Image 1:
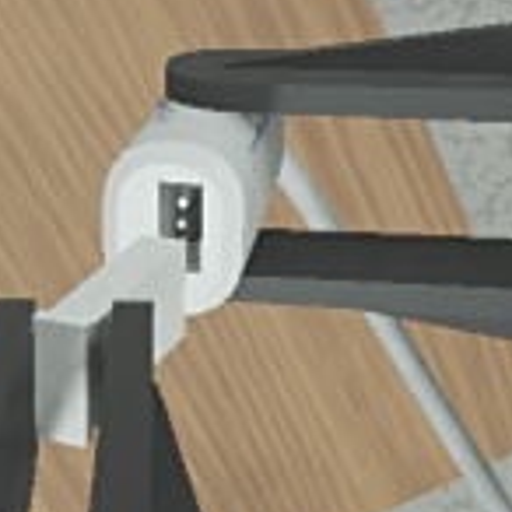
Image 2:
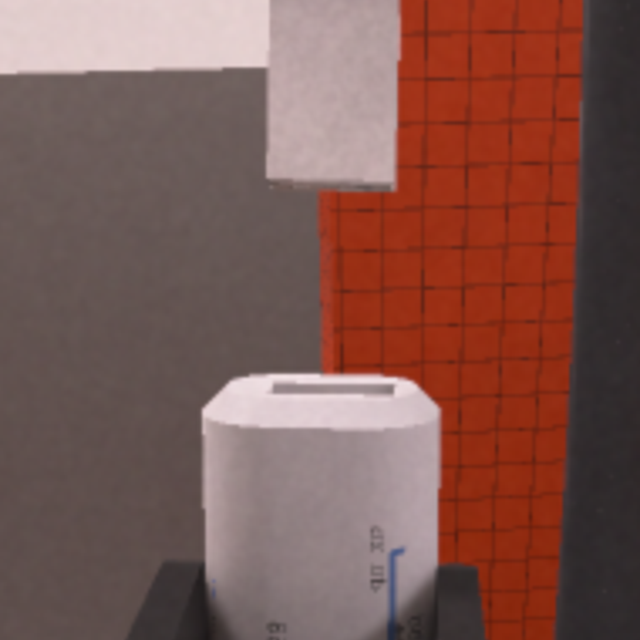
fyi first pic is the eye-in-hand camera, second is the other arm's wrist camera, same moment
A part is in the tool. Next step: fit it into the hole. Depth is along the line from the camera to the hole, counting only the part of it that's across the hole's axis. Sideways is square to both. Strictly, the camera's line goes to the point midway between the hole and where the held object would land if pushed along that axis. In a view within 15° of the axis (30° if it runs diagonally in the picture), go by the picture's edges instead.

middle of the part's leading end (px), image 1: (163, 284)
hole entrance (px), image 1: (180, 228)
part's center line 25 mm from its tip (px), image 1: (78, 364)
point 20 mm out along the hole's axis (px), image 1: (150, 284)
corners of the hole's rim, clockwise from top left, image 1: (158, 180), (204, 184), (201, 274), (156, 270)
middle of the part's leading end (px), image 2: (332, 187)
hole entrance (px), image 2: (332, 388)
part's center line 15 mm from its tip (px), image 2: (335, 26)
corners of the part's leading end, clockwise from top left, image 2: (266, 181), (394, 185), (395, 192), (272, 189)
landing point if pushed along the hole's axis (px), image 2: (331, 391)
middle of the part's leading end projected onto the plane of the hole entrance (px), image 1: (192, 229)
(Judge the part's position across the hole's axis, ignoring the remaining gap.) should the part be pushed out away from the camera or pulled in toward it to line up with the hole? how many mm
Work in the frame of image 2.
pushed out away from the camera, 1.6 mm
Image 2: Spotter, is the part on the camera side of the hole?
Yes
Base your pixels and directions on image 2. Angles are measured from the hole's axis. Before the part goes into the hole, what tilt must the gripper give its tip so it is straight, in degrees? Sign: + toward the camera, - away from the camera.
-10°
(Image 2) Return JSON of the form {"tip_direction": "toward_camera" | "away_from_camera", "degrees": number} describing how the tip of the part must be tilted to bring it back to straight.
{"tip_direction": "away_from_camera", "degrees": 10}
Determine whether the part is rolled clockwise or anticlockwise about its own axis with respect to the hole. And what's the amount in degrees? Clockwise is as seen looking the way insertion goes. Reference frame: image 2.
0 degrees
